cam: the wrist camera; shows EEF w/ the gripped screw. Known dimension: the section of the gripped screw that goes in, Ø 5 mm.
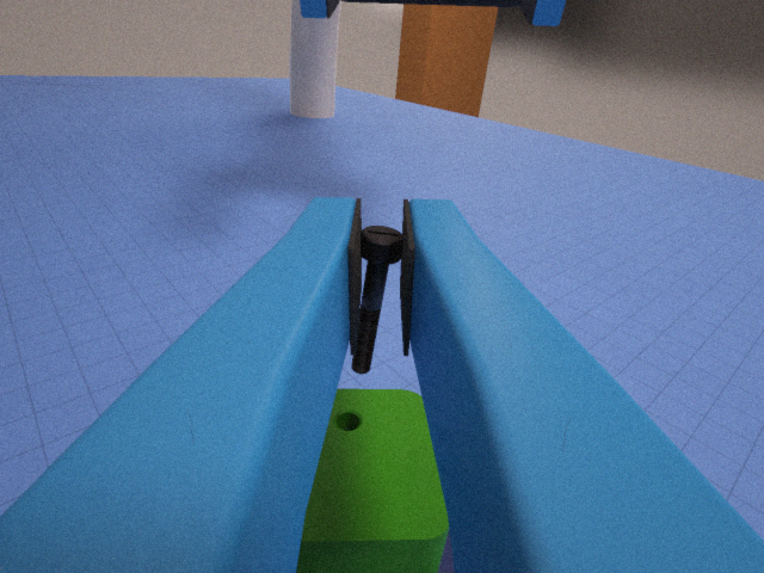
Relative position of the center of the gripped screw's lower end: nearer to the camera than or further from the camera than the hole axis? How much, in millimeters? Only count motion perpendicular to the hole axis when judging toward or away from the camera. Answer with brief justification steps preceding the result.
Tip at (360, 368), hole at (348, 419)
Gap along the axis ≈ 15.2 mm
Pushed straight in, it lands at (357, 411)
Its miss has a component of 8.8 px further from the camera
Scale that way ≈ 2.85 px/mm
Offset = 8.8 / 2.85 = 3.1 mm
Answer: Further, 3.1 mm

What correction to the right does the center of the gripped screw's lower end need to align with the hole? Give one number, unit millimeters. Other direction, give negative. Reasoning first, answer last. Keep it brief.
Tip at (360, 368), hole at (348, 419)
Gap along the axis ≈ 15.2 mm
Pushed straight in, it lands at (357, 411)
Its miss has a component of 8.7 px to the right
Scale that way ≈ 3.76 px/mm
Offset = 8.7 / 3.76 = 2.3 mm
Answer: -2.3
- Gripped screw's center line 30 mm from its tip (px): (378, 263)
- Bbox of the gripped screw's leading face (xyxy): [351, 361, 370, 374]
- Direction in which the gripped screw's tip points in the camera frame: [-0.15, 0.86, 0.49]
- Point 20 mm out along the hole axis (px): (351, 360)
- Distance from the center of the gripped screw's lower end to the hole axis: 3.9 mm
